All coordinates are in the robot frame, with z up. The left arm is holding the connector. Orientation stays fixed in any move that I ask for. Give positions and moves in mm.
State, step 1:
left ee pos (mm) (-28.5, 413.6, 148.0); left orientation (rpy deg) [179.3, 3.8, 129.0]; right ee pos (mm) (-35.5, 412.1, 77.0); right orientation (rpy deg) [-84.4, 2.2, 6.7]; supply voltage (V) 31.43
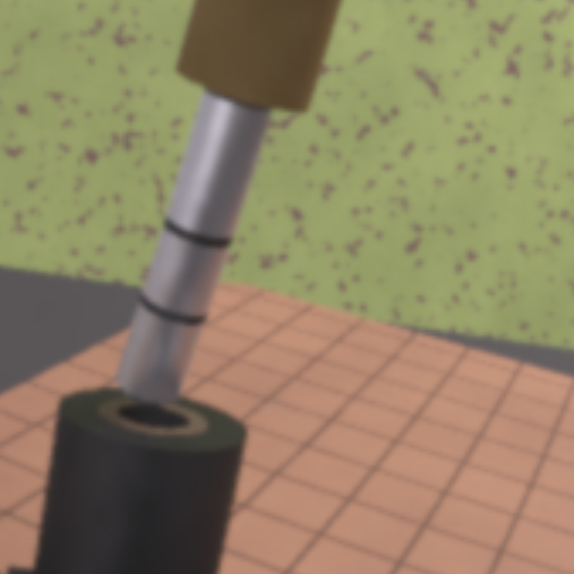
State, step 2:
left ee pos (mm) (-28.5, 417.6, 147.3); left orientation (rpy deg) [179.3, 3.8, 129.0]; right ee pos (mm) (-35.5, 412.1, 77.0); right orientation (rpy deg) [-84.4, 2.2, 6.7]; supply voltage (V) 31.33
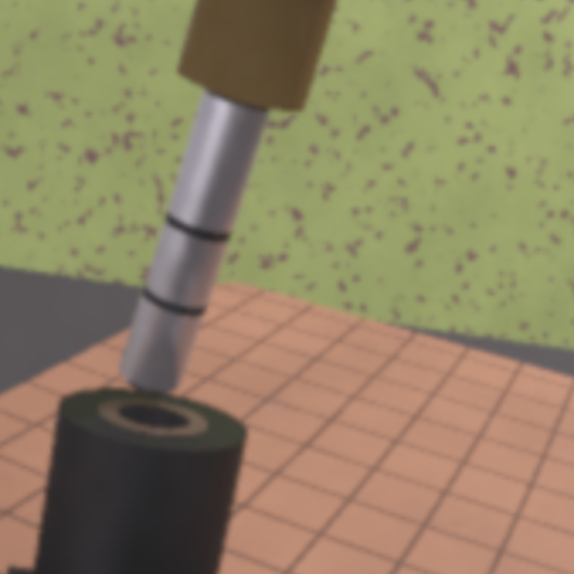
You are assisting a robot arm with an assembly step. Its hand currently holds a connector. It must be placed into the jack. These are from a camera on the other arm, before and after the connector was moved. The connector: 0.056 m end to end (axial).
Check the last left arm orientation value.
[179.3, 3.8, 129.0]

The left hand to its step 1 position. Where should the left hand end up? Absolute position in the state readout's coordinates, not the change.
(-28.5, 413.6, 148.0)
